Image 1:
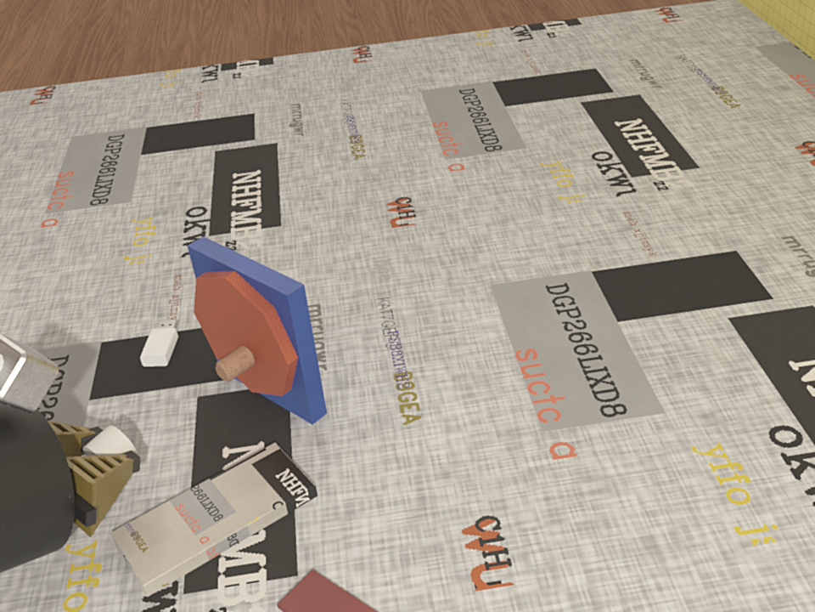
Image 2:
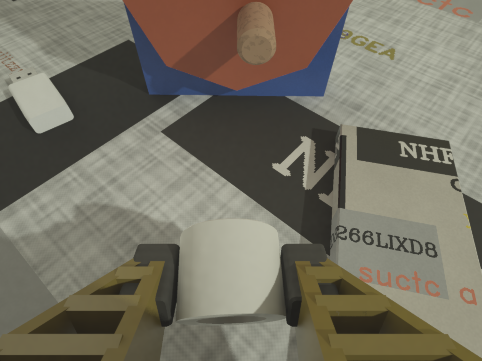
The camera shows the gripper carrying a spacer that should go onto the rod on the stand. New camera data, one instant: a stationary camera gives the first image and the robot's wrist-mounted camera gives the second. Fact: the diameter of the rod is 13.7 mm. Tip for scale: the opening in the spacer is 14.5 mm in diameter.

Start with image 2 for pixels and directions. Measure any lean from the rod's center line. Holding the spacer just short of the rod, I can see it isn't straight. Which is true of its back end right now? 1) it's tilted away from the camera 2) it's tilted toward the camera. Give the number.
1
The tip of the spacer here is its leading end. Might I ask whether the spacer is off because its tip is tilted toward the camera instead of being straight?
Yes
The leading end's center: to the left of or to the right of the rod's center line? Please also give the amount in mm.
Left, 8 mm
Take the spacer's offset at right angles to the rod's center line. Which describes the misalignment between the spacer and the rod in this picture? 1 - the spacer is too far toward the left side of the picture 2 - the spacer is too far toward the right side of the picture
1
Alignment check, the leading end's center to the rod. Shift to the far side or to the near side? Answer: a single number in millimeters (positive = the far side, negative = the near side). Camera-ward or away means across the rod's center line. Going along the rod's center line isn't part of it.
-7
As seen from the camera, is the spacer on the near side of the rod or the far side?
far
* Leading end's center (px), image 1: (123, 440)
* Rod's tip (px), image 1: (221, 373)
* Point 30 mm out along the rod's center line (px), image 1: (181, 401)
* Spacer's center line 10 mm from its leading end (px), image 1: (109, 452)
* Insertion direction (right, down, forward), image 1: [0.66, -0.49, 0.57]
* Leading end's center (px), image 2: (229, 236)
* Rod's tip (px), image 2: (256, 50)
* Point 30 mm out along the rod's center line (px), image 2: (259, 109)
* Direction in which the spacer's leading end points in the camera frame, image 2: [-0.04, -0.87, 0.49]
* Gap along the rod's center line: 67 mm
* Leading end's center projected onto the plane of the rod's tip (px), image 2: (233, 67)
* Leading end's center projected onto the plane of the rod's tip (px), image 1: (215, 377)
